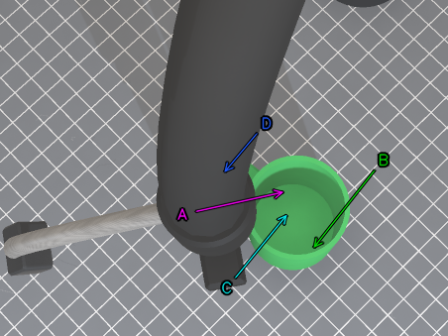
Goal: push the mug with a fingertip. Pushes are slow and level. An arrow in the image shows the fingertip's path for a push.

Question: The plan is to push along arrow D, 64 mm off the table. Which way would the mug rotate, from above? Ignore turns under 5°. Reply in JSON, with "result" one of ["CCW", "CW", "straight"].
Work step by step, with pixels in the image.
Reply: The push goes from (256, 133) to (225, 171).
In the image, it goes mostly down.
The center of mass is at (288, 213). Projected to the push's height, it's at (289, 207).
The push's line passes left of the center of mass.
Pushing down, left of the center of mass, turns it counterclockwise.
Answer: {"result": "CCW"}
